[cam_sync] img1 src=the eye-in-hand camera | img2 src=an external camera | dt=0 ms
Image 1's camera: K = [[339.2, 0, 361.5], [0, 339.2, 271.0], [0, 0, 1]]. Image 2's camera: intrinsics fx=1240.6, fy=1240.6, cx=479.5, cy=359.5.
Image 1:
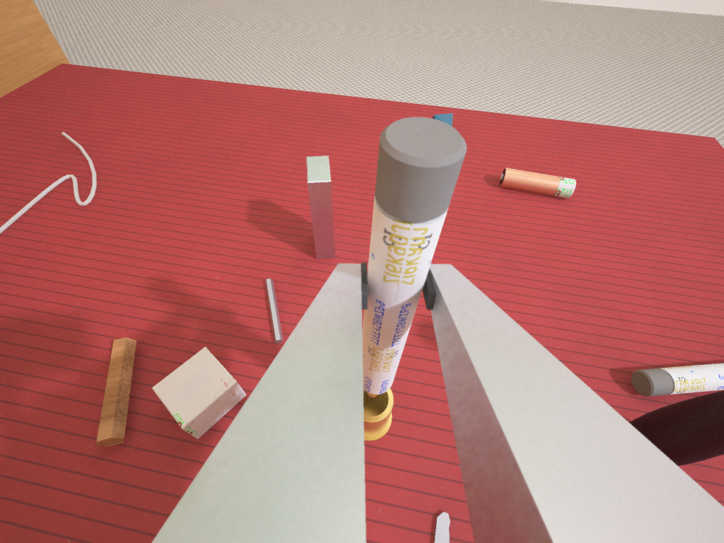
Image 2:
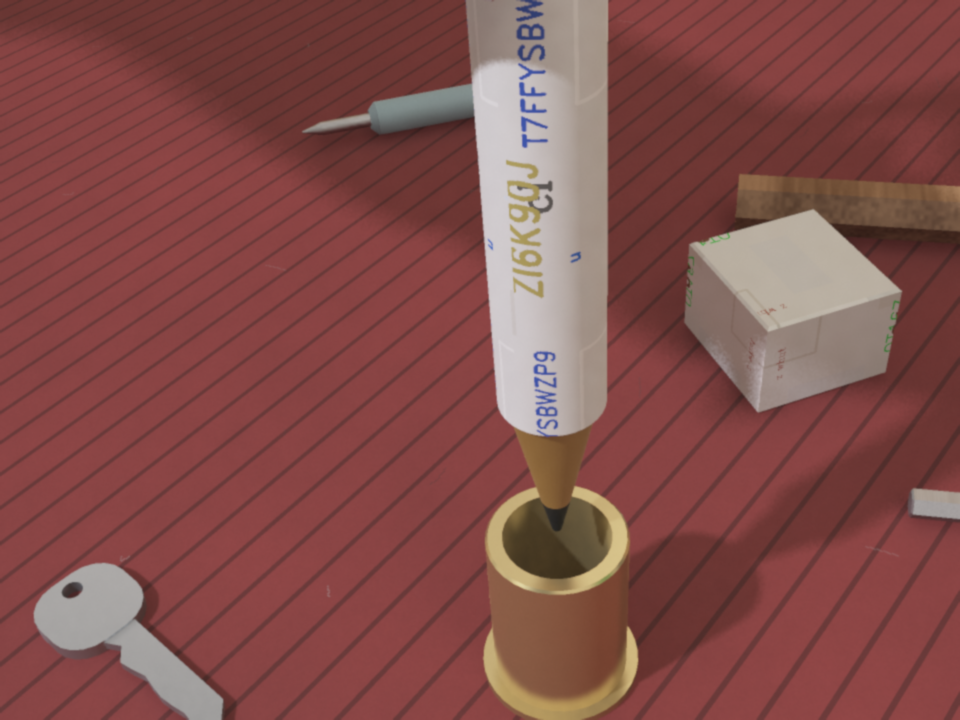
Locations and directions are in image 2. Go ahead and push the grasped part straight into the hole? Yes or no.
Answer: Yes. It's lined up and straight, so guide it straight in.
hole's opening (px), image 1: [371, 398]
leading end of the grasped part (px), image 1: [371, 397]
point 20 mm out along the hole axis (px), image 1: [373, 384]
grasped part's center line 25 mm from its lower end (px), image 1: [375, 379]
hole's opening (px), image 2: [557, 535]
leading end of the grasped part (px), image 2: [556, 527]
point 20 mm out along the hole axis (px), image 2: [554, 446]
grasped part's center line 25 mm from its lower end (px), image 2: [552, 415]
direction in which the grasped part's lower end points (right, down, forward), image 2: [0.07, 0.75, 0.66]
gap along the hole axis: 2 mm
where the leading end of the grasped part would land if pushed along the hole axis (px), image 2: [557, 535]
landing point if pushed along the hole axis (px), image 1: [371, 398]
